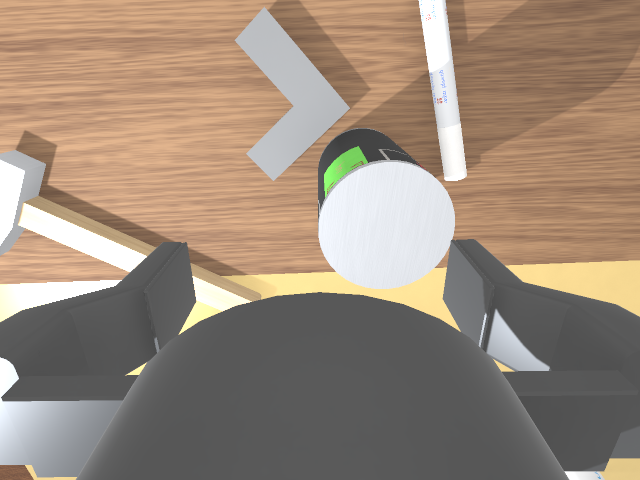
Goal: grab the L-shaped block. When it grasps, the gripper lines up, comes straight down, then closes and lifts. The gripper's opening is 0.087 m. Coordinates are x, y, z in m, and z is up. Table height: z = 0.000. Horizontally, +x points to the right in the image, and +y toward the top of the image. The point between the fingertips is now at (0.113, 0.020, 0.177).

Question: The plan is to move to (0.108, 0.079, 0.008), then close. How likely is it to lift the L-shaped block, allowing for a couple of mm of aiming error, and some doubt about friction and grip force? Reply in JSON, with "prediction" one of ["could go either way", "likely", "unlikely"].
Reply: {"prediction": "likely"}

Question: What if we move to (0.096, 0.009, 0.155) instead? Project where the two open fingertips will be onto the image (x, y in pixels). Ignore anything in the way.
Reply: (170, 272) and (384, 269)

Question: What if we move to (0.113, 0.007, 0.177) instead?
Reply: (197, 304) and (441, 302)

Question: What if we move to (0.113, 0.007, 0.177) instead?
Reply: (198, 306) and (441, 304)

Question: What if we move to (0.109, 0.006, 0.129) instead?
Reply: (218, 250) and (402, 248)
